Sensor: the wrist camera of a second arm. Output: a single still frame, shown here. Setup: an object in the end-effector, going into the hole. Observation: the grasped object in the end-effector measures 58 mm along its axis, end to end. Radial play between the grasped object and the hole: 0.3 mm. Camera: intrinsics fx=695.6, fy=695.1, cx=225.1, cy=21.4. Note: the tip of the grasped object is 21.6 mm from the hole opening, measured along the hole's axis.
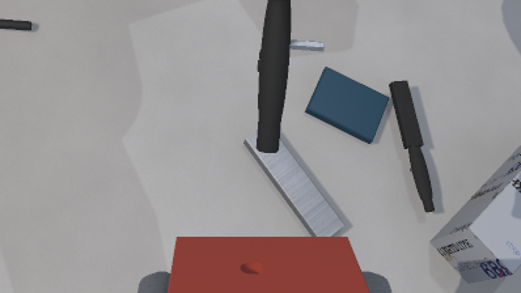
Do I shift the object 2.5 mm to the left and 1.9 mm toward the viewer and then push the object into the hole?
Not yet. Swing the object's back end 4° to the left and 4° toward the viewer, pivoting on its tip. Then make that move, and push it straight in.
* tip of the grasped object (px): [267, 150]
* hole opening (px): [253, 268]
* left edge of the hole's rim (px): [240, 267]
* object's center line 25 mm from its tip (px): [278, 13]
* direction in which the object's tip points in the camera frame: [-0.07, 0.99, 0.07]
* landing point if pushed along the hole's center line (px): [266, 263]
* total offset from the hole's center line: 3.1 mm
